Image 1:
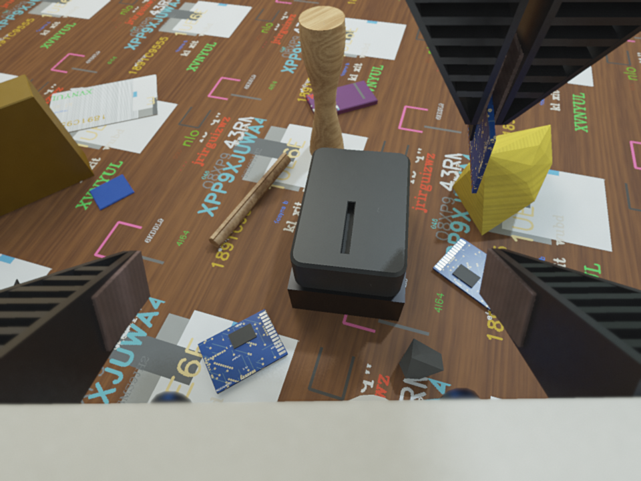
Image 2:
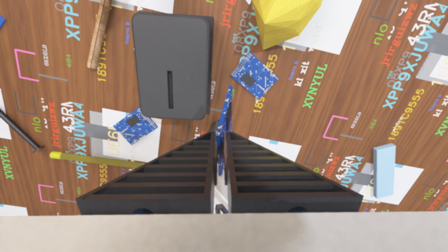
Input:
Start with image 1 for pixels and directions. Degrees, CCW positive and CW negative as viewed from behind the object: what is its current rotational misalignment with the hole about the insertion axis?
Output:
3.7°
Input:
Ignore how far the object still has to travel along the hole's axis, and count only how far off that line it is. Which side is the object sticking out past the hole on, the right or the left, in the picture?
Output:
right
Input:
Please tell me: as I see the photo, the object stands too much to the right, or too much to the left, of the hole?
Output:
Too much to the right
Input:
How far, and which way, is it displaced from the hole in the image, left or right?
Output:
43 mm right
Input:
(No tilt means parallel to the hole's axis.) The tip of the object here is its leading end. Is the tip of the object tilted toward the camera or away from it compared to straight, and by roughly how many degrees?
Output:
Away from the camera, 19.9°
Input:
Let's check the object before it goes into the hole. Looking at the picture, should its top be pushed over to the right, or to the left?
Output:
Right
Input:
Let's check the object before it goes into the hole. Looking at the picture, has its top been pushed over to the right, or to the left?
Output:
Left
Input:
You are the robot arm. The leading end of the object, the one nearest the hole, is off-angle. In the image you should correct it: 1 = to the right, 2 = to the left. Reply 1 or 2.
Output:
2
